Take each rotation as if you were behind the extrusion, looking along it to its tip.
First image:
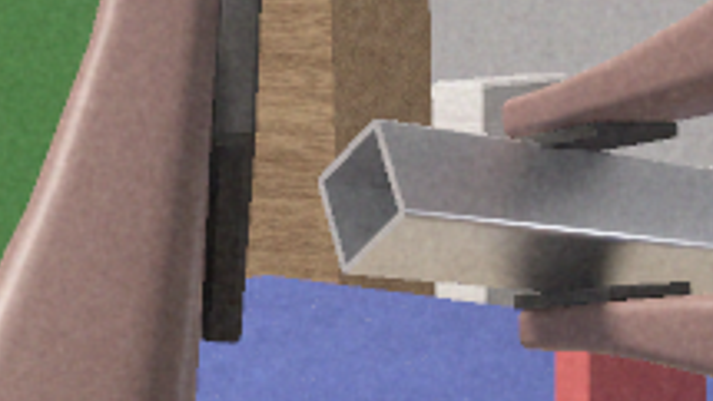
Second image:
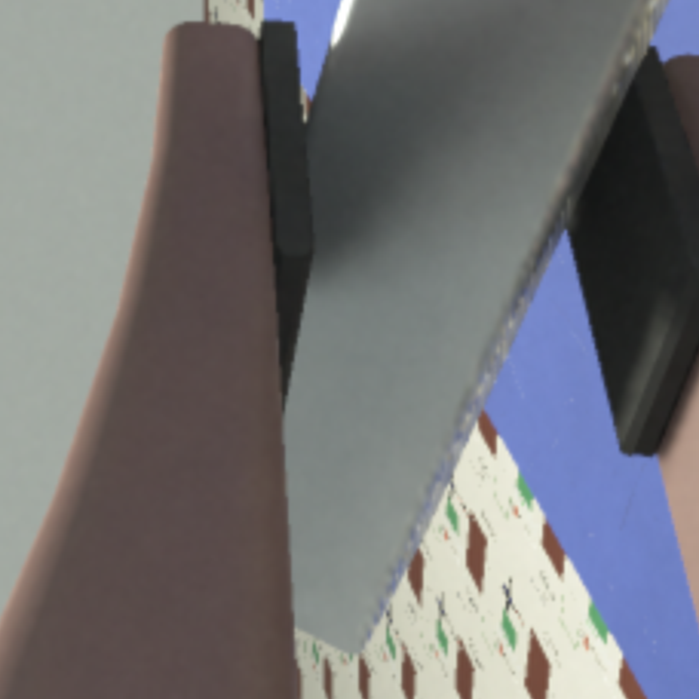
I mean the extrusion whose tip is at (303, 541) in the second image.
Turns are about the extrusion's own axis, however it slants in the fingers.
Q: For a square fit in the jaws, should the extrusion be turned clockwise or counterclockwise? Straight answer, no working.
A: counterclockwise
